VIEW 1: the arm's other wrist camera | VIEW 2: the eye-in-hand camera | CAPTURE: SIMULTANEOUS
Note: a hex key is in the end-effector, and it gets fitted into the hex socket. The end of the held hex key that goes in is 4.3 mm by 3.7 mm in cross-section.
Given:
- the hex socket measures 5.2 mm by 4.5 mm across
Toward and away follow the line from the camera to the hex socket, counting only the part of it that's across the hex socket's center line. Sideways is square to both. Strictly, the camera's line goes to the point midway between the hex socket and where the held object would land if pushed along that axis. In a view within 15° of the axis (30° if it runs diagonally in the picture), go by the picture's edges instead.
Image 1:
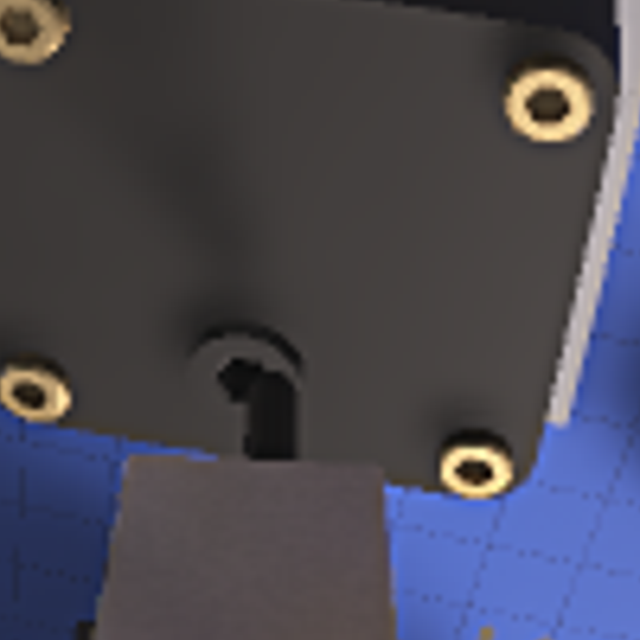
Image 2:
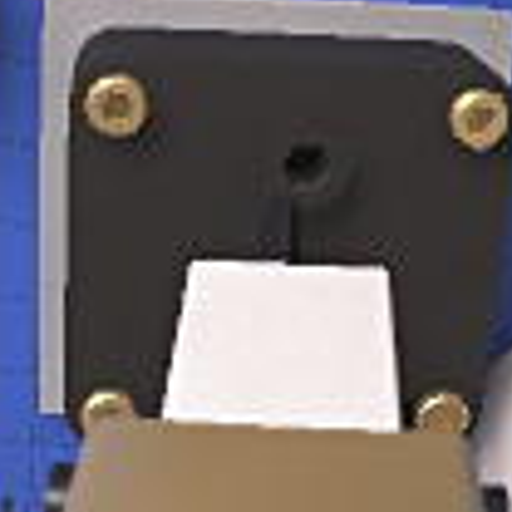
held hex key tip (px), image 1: (272, 389)
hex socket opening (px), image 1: (243, 381)
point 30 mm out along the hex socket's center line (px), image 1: (168, 638)
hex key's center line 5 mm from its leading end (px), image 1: (271, 420)
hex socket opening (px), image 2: (307, 167)
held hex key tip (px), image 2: (282, 210)
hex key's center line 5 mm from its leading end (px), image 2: (280, 233)
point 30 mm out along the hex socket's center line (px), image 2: (354, 266)
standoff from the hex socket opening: 4.5 mm
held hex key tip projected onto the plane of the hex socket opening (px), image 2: (277, 197)
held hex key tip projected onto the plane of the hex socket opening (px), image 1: (281, 356)
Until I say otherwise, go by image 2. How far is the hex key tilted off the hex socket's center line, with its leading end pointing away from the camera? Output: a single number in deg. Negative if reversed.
-6.8
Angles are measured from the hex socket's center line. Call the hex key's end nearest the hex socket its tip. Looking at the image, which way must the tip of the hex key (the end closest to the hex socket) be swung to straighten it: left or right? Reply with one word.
left
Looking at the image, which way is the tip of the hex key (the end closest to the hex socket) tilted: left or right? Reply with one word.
right
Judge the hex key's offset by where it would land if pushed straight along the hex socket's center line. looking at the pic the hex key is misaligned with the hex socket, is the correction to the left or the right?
to the right
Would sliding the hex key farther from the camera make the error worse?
Yes
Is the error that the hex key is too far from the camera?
Yes
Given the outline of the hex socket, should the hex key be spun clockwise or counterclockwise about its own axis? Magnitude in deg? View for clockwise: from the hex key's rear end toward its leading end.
Hard to tell from this view: somewhere between 15.0 degrees clockwise and 18.0 degrees counterclockwise. I'd look again from closer, or from another side.
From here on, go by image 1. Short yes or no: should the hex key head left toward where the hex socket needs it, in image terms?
Yes
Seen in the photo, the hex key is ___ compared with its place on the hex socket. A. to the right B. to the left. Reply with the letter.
A
